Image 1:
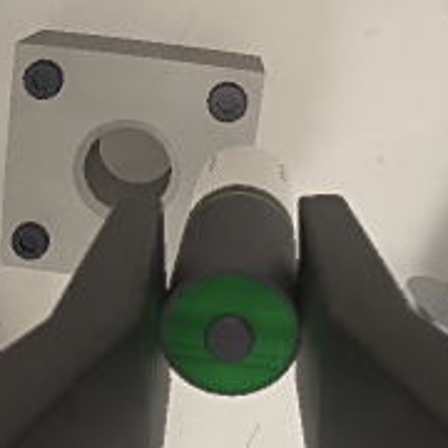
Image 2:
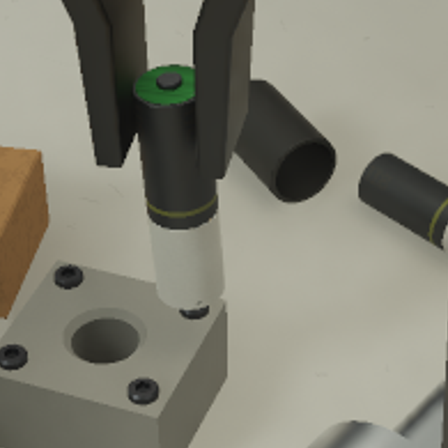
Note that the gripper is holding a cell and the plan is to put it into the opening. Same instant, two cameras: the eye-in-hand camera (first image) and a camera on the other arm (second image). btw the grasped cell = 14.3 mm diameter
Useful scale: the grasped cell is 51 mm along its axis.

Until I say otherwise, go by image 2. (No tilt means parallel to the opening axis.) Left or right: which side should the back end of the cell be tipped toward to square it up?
Right

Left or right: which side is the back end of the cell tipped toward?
Left

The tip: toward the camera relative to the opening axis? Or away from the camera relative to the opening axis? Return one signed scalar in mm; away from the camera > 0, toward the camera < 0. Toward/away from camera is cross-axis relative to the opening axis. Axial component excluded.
-4.8
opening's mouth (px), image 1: (126, 172)
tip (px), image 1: (244, 191)
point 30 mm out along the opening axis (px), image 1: (103, 227)
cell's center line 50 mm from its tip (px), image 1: (229, 335)
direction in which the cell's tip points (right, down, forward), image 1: [0.05, -0.40, 0.92]
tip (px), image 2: (191, 288)
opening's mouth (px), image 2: (104, 335)
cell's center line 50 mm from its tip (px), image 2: (169, 84)
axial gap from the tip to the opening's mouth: 15.7 mm
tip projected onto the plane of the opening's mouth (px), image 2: (193, 344)
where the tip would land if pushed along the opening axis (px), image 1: (242, 165)

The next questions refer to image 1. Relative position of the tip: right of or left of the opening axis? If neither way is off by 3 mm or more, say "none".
right
